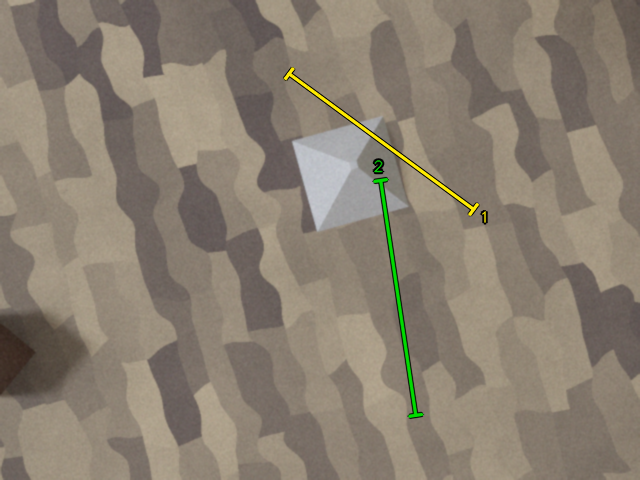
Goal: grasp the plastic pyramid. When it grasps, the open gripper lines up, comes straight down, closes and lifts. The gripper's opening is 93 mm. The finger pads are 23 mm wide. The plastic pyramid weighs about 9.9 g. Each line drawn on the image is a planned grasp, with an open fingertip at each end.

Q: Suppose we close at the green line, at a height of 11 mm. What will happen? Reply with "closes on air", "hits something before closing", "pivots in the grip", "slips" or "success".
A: hits something before closing
